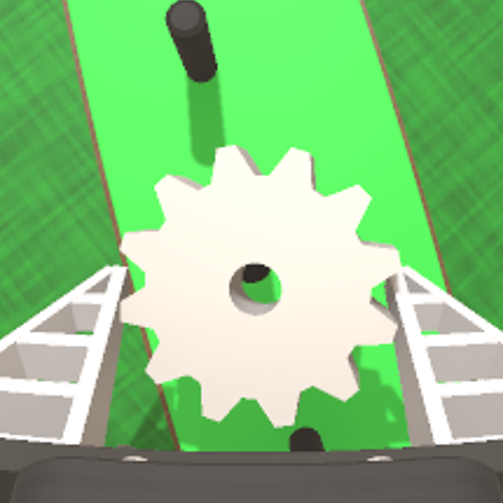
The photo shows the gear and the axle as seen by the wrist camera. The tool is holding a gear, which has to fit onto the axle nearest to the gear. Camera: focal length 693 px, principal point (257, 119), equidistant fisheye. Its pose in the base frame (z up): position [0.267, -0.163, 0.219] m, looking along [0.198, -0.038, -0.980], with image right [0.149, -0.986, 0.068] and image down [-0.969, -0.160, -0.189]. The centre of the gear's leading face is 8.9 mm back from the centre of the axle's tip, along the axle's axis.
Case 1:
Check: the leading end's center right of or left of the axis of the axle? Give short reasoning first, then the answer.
Leading end at (265, 280), axle at (250, 261)
Gap along the axis ≈ 8.9 mm
Pushed straight on, it lands at (264, 277)
Its miss has a component of 13.8 px right
Scale that way ≈ 4.39 px/mm
Offset = 13.8 / 4.39 = 3.1 mm
=> right

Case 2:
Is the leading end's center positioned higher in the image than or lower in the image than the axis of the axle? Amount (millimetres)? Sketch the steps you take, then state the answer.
Leading end at (265, 280), axle at (250, 261)
Gap along the axis ≈ 8.9 mm
Pushed straight on, it lands at (264, 277)
Its miss has a component of 16.2 px down in the image
Scale that way ≈ 4.35 px/mm
Offset = 16.2 / 4.35 = 3.7 mm
=> 3.7 mm lower

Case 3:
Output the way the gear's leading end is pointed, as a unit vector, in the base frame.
[0.10, -0.19, -0.98]

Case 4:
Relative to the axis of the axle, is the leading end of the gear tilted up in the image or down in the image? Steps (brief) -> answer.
Leading end at (265, 280)
10 mm back along its center line: (259, 285)
If it were straight, that would be at (265, 283)
The difference has a component of 2.7 px down in the image
At about 4.92 px/mm, that's 2.7 / 4.92 = 0.5 mm
Its rear end leans asin(0.5 / 10) = 3° that way, so its leading end points up in the image
=> up

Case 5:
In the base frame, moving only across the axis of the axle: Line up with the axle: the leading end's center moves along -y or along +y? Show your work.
Move right ≈ -3.2 mm, along [0.15, -0.99, 0.07]
Move down in the image ≈ -3.7 mm, along [-0.99, -0.15, -0.02]
y: -3.2 × -0.99 + -3.7 × -0.15 = 3.7 mm
=> +y

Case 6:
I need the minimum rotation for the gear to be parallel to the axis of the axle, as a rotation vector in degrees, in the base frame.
[7, 4, 0]

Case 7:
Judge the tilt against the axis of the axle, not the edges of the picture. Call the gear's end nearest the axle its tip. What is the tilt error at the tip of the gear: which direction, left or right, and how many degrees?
Right, 8°

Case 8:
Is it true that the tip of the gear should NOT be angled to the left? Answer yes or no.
no
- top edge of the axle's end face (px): (250, 246)
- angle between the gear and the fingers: 36°
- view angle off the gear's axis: 10°
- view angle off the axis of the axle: 2°
